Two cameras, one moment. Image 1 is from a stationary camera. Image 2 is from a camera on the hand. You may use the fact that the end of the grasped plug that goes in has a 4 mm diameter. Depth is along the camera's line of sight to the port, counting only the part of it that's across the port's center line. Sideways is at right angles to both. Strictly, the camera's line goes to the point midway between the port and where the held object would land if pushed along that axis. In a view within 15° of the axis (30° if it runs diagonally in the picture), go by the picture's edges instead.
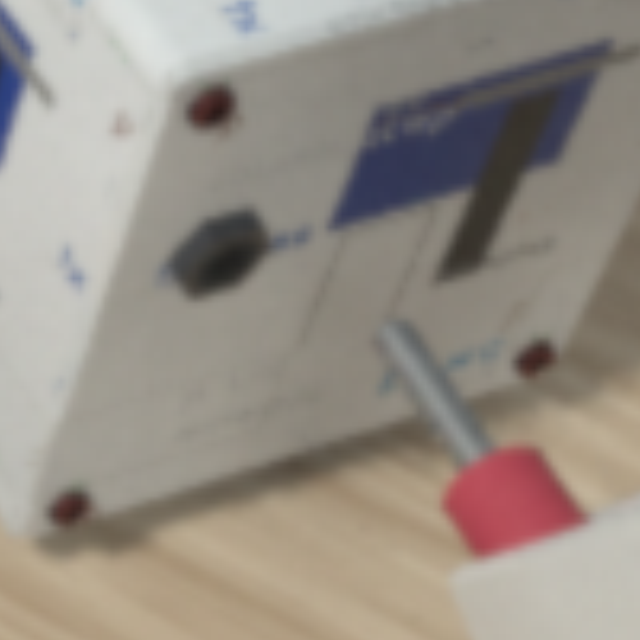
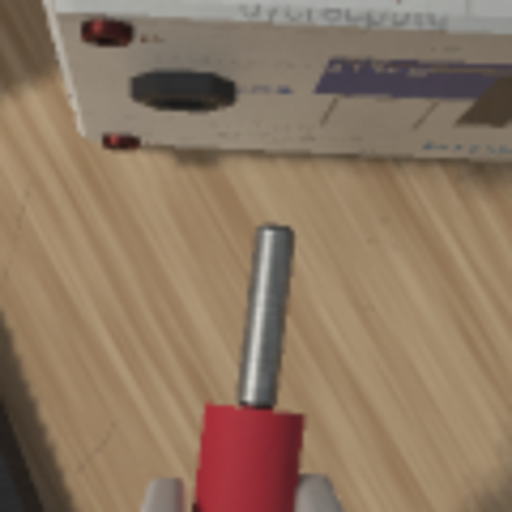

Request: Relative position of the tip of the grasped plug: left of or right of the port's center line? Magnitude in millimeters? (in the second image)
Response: right, 10 mm
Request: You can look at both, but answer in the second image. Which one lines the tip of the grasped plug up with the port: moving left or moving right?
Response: left
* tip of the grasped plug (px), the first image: [388, 329]
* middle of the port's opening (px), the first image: [228, 264]
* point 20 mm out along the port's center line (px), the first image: [350, 424]
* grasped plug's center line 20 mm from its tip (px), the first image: [504, 498]
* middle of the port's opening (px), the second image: [182, 104]
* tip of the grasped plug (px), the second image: [276, 226]
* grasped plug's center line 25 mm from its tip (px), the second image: [247, 480]
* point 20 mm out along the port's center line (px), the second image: [172, 306]
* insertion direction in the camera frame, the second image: [0.04, -0.96, 0.27]
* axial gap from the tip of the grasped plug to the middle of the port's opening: 12 mm
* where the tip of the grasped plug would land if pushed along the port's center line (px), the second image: [280, 109]
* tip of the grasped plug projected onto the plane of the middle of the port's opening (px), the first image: [316, 238]
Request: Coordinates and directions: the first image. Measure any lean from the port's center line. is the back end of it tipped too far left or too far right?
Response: left
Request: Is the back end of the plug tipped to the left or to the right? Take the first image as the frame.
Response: left
